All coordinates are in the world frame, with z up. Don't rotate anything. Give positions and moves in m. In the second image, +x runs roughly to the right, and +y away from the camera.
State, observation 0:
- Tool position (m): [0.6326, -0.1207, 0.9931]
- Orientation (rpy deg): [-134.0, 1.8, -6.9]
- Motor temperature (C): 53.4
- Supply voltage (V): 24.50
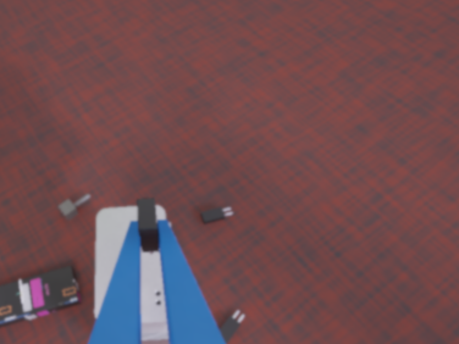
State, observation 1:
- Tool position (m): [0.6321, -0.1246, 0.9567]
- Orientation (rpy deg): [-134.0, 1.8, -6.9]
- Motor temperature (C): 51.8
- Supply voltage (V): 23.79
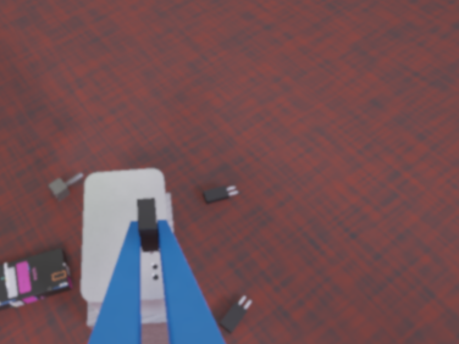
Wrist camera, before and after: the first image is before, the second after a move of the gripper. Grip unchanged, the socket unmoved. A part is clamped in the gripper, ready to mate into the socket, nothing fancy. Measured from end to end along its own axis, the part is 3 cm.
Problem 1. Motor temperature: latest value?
51.8 C
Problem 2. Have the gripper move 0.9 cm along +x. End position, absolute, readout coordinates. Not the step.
[0.6411, -0.1246, 0.9567]
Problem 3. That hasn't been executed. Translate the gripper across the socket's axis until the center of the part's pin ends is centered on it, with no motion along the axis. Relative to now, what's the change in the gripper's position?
[0.0003, -0.0002, 0.0000]
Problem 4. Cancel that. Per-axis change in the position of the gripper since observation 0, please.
[-0.0005, -0.0039, -0.0364]
